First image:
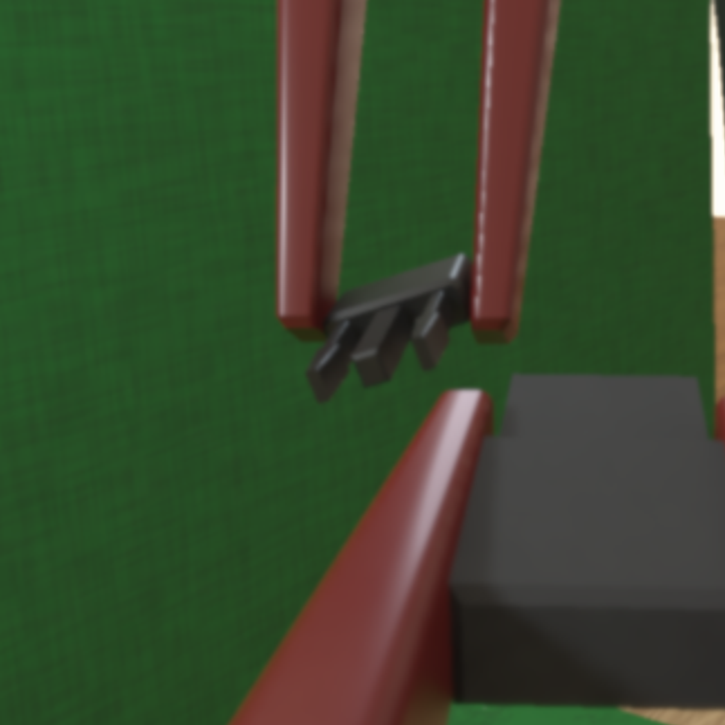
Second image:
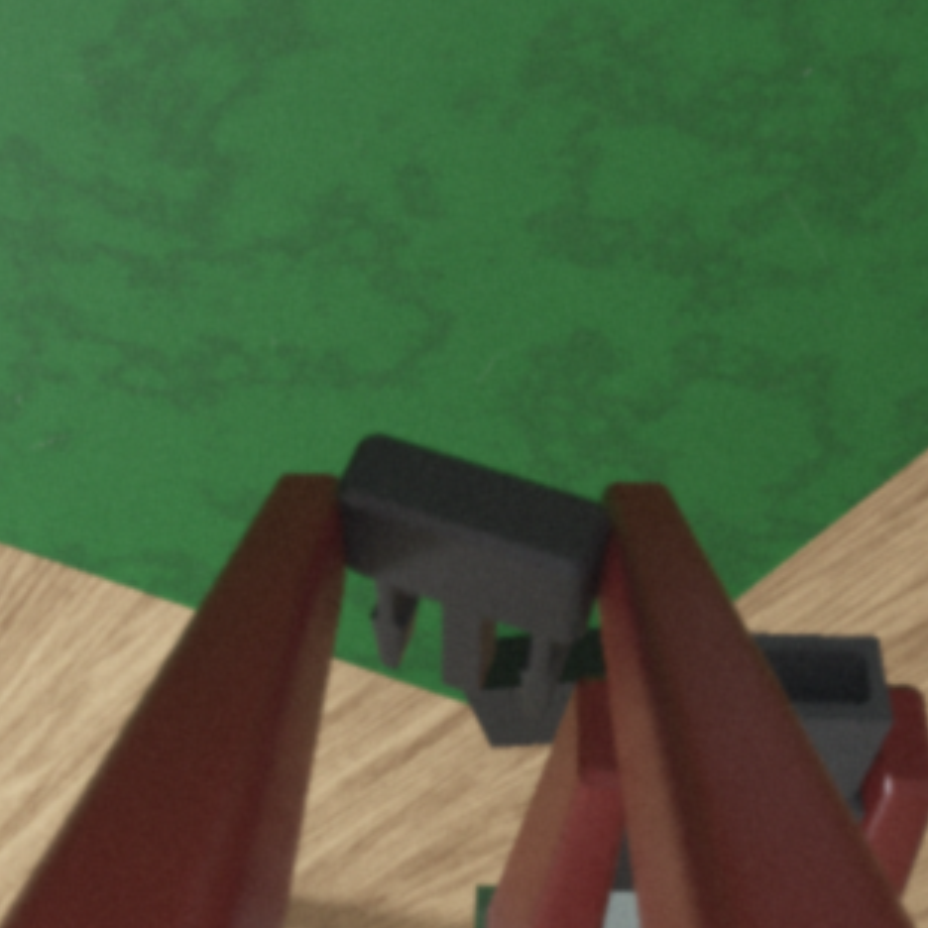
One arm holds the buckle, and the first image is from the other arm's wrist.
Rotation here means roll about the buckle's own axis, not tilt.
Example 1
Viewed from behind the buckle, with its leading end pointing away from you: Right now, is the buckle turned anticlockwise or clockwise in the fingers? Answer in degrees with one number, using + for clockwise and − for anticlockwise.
18.7
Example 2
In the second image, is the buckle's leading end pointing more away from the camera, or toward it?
away
